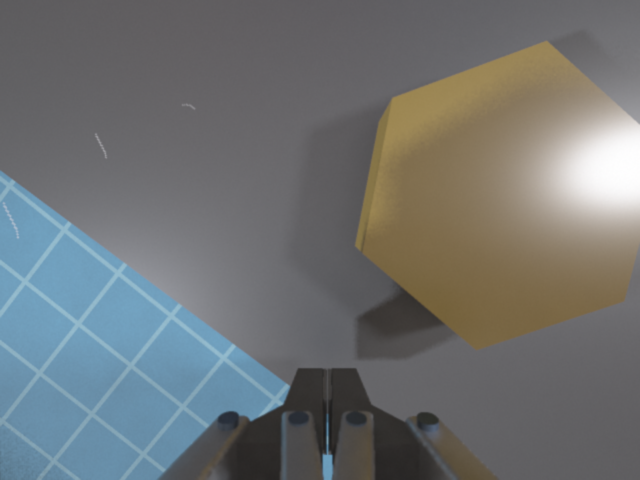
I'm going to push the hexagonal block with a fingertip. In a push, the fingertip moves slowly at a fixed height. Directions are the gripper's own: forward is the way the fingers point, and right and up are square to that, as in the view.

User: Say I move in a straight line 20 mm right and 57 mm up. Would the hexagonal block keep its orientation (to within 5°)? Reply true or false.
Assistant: false

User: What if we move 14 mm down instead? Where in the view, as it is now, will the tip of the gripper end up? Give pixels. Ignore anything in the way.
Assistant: (327, 435)
